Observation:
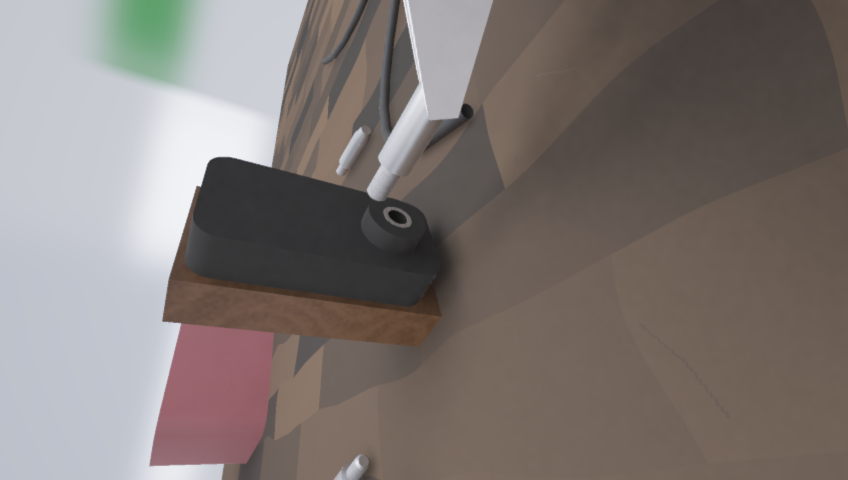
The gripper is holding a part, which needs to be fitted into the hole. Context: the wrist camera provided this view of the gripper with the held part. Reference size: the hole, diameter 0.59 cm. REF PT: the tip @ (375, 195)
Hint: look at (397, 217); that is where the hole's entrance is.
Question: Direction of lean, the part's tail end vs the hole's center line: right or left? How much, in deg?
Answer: 4 deg right

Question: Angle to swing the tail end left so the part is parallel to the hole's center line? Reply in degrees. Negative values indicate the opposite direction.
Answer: 4

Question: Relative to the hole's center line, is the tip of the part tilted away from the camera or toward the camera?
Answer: away

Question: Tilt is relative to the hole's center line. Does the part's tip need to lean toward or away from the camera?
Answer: It needs to lean toward the camera.

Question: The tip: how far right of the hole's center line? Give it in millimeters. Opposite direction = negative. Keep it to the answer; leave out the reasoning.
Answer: -7.9

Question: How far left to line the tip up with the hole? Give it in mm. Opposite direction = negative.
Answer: -7.9

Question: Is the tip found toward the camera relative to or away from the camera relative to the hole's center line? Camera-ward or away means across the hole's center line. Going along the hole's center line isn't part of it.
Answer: toward
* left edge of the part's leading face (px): (369, 192)
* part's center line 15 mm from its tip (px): (401, 151)
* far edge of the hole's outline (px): (400, 212)
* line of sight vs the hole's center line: 57 deg
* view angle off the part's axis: 56 deg
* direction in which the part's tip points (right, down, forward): [-0.50, 0.65, 0.57]
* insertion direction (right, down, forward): [-0.44, 0.70, 0.56]

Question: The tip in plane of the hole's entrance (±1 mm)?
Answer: no
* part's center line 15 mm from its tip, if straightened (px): (398, 148)
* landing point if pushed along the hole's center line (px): (367, 213)
